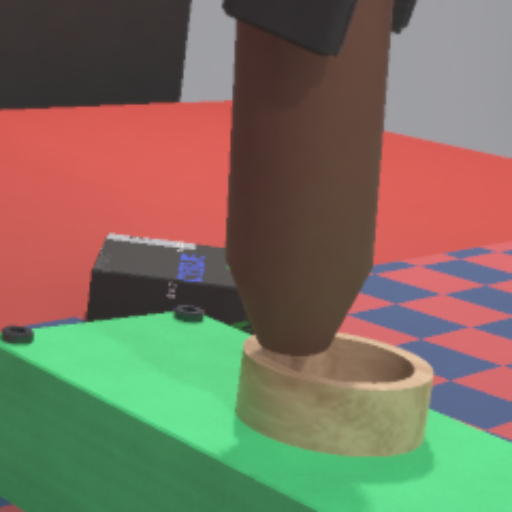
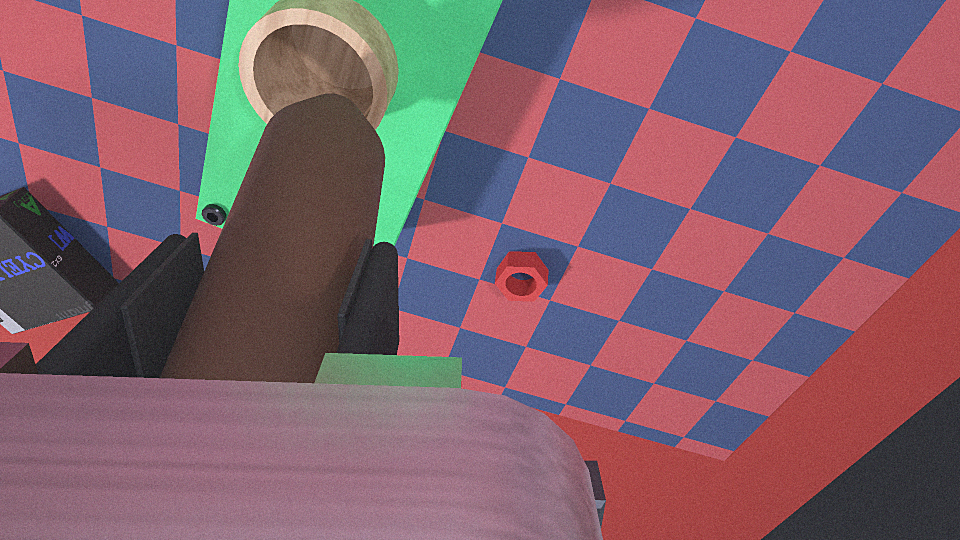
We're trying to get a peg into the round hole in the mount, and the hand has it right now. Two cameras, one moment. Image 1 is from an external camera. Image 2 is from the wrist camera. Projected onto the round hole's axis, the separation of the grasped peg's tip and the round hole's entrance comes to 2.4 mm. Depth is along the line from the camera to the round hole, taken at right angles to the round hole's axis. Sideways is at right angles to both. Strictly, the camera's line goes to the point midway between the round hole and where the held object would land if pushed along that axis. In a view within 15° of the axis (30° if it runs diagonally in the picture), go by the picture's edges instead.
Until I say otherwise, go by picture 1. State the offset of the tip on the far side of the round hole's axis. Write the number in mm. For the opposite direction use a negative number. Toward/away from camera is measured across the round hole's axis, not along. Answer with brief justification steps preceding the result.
Picture 1: tip at (293, 341), round hole at (337, 357)
Picture 2: tip at (333, 119), round hole at (313, 84)
Let g be the gap along the axis, d the offset away from picture 1's camera, and s the offset to the right in picture 1
s ≈ -8.3 mm
In picture 1 it looks 1.8 mm out along the axis: 0.96 g + 0.28 d = 1.8
In picture 2 it looks 3.7 mm out along the axis: 0.53 g + 0.71 d - 0.45 s = 3.7
Solving: g = 2.4 mm, d = -1.9 mm
Final answer: -1.9
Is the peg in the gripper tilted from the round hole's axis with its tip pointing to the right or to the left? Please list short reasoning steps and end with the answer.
Tip at (293, 341)
30 mm back along its center line: (303, 183)
If it were straight, that would be at (314, 179)
The difference has a component of 10.1 px to the left
At about 5.7 px/mm, that's 10.1 / 5.7 = 1.8 mm
Its rear end leans asin(1.8 / 30) = 3° that way, so its tip points to the right
Final answer: right
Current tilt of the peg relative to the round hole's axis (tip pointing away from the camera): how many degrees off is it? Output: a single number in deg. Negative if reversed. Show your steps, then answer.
If it were straight, the peg would be seen about 74° from end-on
It's seen about 67° from end-on
Its rear end leans 74 - 67 = 7° nearer to the camera, so its tip points further from the camera
Final answer: +7
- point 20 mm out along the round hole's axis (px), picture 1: (352, 251)
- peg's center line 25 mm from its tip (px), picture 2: (317, 179)
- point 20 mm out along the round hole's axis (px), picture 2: (283, 127)
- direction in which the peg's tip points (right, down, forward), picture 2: [-0.03, -0.67, 0.75]
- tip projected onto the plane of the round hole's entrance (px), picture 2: (336, 114)
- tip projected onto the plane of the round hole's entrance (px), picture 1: (291, 354)
